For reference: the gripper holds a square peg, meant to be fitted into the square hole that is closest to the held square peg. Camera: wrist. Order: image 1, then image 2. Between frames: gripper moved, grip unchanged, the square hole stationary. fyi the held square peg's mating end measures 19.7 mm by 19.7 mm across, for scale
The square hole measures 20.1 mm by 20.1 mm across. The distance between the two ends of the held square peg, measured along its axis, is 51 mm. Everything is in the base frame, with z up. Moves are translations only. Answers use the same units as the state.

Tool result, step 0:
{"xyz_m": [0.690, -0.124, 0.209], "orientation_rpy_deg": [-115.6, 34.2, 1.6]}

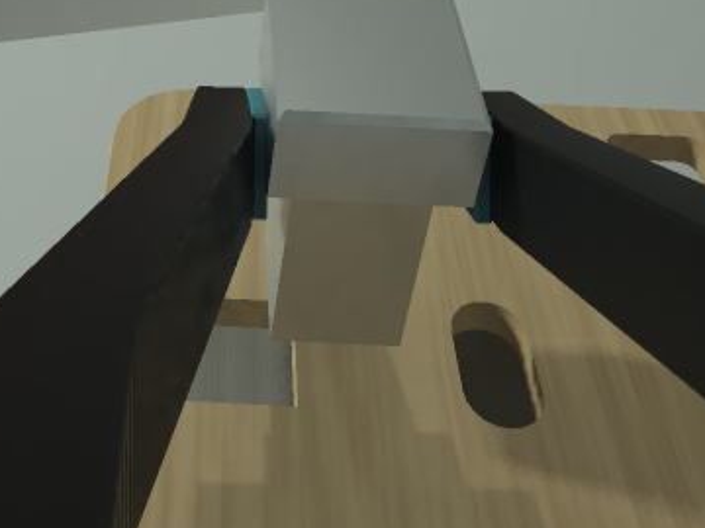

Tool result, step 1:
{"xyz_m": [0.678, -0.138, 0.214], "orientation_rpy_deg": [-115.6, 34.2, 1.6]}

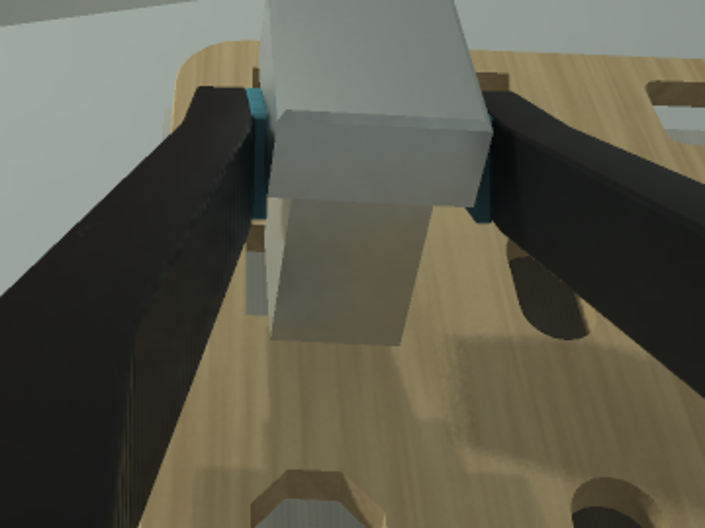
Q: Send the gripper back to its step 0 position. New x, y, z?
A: [0.690, -0.124, 0.209]
